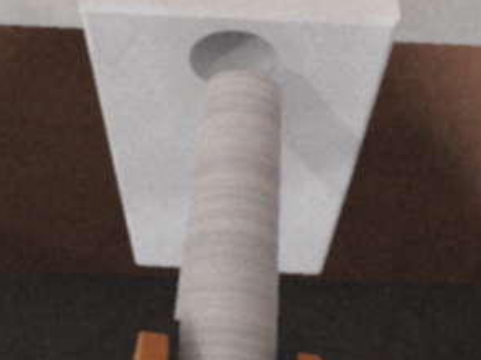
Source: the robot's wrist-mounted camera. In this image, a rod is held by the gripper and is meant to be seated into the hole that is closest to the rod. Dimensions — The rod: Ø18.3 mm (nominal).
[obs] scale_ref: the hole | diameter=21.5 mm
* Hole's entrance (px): [233, 61]
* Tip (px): [242, 94]
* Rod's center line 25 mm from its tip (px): [235, 194]
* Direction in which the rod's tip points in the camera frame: [0.07, -0.78, 0.62]
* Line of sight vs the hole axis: 49°
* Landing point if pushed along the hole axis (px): [243, 60]
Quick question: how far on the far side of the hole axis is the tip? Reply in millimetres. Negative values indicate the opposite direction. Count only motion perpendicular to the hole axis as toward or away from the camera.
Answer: -0.6
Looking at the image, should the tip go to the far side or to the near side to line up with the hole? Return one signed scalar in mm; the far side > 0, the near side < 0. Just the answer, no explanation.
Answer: 0.6
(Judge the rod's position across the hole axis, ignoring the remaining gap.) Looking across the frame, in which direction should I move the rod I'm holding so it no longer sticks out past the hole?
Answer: To the left.
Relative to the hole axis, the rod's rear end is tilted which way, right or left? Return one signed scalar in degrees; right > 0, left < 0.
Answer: -1
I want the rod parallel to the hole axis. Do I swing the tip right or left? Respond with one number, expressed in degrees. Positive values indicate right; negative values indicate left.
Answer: -1
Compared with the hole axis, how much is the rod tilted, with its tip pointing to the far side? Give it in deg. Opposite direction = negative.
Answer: -2
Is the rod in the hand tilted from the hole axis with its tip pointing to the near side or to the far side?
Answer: Near side
